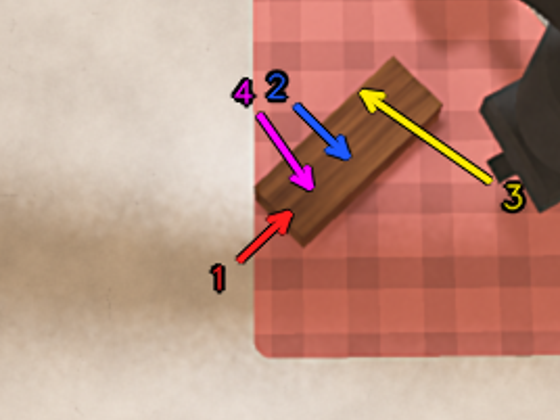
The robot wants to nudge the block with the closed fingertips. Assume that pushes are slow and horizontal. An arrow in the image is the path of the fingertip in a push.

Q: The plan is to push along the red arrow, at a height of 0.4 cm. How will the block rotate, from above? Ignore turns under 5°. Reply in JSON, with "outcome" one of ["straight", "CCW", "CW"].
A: {"outcome": "straight"}
